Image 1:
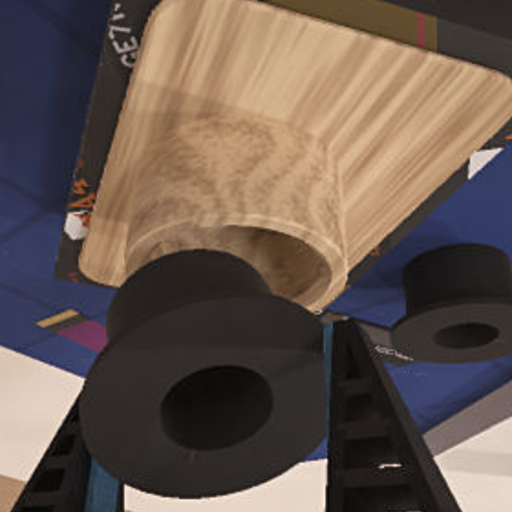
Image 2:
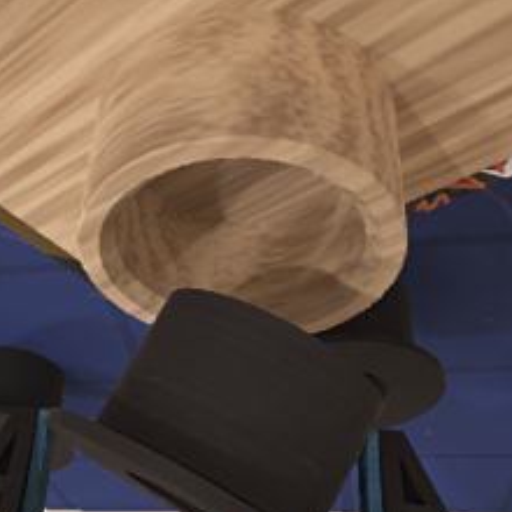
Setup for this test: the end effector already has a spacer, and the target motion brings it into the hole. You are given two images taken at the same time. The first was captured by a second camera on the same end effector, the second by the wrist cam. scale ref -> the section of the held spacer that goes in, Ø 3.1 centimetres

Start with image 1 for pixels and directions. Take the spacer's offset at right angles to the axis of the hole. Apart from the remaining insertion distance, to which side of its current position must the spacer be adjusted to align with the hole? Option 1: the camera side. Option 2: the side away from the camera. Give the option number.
2
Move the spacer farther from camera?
Yes
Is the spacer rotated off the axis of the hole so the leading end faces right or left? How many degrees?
13.4 deg left
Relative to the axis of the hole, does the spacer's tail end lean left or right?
Right
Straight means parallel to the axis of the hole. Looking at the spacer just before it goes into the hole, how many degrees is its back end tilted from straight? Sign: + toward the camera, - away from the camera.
+27.0°
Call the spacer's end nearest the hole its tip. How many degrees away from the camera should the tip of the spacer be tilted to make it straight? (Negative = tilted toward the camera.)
-27.0°
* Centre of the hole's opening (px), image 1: [233, 279]
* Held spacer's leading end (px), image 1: [190, 322]
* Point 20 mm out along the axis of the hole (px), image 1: [230, 377]
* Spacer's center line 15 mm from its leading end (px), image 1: [206, 376]
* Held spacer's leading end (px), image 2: [271, 354]
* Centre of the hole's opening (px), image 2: [237, 258]
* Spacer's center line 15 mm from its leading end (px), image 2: [216, 454]
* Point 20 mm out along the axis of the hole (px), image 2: [232, 392]
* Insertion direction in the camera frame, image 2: [0.09, -0.85, 0.51]
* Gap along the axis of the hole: 10.8 mm
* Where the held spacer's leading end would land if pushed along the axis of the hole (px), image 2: [272, 287]
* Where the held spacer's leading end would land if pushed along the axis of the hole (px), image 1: [193, 271]
